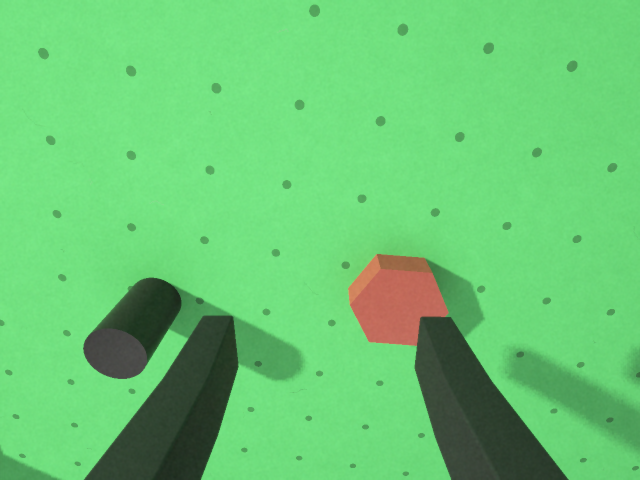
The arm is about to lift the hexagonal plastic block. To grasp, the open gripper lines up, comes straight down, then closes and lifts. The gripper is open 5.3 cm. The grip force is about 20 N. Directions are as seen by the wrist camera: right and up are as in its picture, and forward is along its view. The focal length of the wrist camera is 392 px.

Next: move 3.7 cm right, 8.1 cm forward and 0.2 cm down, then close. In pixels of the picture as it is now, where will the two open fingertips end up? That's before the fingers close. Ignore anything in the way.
[344, 303] and [451, 304]

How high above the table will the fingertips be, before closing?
1.2 cm

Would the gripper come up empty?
No

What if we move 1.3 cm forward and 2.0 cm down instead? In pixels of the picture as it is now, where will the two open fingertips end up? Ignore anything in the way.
[244, 394] and [407, 396]

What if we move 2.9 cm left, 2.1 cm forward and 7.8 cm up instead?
[166, 104] and [318, 103]

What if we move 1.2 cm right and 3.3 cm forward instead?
[285, 319] and [426, 320]
